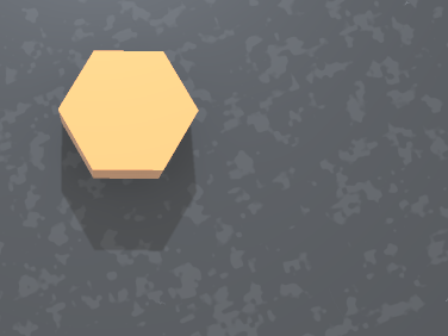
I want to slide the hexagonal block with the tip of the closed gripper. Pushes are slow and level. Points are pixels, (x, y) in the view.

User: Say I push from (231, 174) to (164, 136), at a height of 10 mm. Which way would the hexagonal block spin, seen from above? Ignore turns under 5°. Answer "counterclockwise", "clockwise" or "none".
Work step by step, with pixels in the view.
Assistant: In the view, it goes mostly left.
The center of mass is at (127, 116).
The push's line passes through the center of mass.
Pushing left, through the center of mass, slides it with almost no turn.
Answer: none
